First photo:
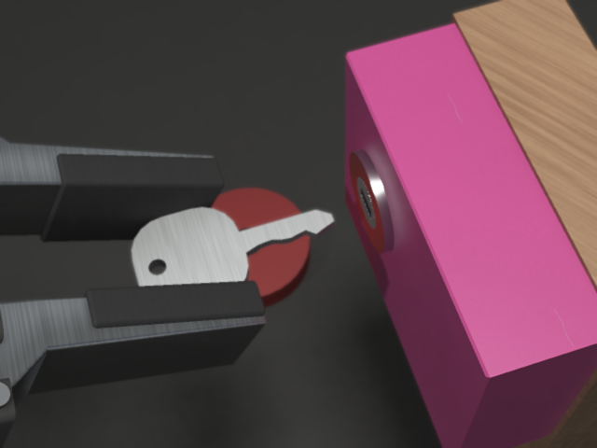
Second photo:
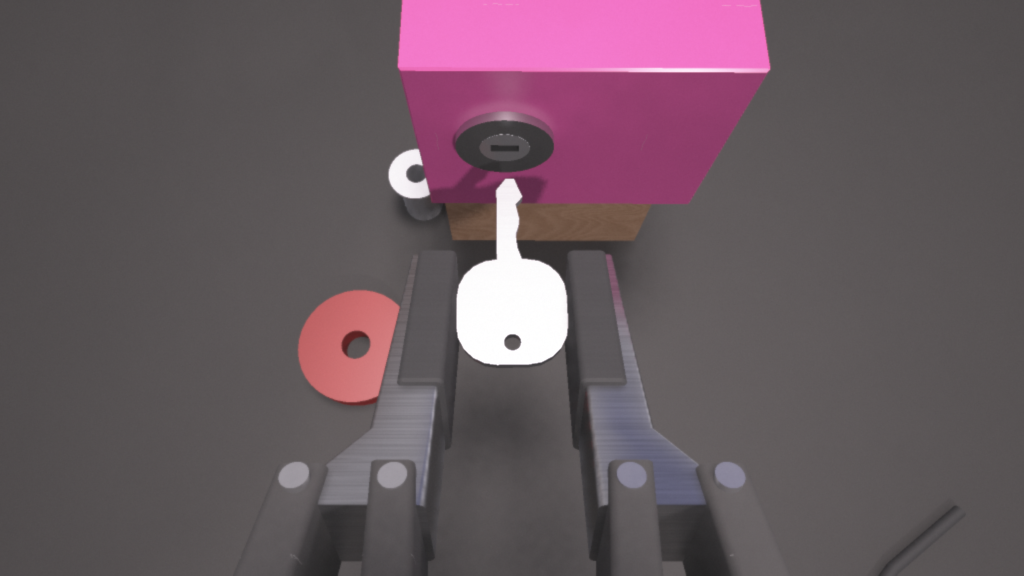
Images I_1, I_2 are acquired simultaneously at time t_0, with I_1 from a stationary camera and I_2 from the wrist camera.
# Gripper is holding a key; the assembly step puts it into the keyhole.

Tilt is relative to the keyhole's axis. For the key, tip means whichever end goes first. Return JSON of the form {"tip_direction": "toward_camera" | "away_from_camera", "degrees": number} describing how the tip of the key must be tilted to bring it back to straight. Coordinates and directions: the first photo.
{"tip_direction": "toward_camera", "degrees": 2}
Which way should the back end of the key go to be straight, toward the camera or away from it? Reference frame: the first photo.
Away from the camera, by 2°.
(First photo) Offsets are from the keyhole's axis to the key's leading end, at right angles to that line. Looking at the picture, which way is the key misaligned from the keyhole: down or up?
Down
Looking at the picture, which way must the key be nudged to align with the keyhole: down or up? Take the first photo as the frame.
Up
